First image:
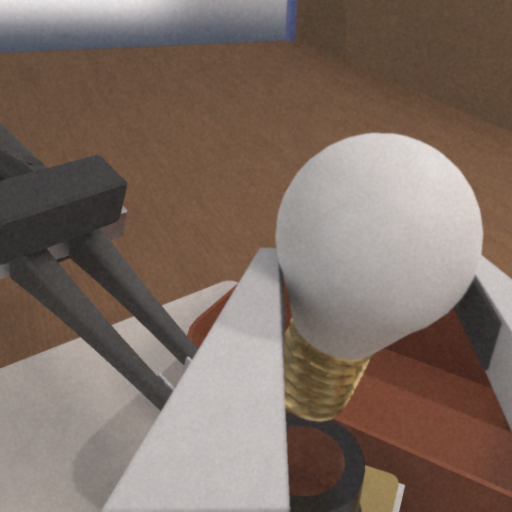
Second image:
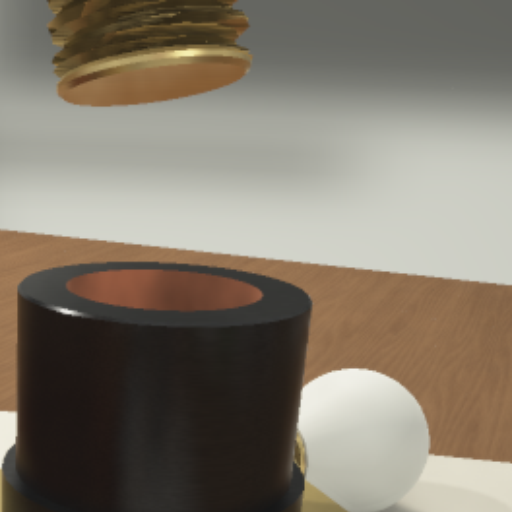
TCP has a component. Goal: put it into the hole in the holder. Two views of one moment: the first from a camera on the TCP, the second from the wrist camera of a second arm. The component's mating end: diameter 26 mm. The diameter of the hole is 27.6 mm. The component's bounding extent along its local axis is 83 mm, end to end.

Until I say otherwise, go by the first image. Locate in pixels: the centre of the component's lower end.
(307, 390)

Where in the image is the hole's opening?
(302, 458)

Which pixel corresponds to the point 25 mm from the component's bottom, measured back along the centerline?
(334, 329)

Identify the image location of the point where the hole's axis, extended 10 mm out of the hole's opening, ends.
(304, 437)

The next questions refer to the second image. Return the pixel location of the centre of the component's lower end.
(153, 86)

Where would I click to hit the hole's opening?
(163, 288)

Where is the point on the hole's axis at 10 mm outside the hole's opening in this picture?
(168, 215)

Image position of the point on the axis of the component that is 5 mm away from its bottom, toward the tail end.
(149, 45)

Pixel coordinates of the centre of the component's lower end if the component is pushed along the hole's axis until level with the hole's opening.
(142, 291)

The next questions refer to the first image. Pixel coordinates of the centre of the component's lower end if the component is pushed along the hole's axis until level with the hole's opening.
(302, 448)

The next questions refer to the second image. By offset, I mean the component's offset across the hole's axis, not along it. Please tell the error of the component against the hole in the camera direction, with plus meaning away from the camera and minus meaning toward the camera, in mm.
-2.6 mm

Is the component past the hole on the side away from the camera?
No

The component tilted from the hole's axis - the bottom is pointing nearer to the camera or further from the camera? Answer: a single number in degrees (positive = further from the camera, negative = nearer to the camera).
-11

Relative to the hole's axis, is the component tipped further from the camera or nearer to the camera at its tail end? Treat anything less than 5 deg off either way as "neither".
further

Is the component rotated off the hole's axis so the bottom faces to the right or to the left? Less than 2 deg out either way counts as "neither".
right

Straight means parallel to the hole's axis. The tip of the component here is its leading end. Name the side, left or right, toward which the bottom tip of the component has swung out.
right
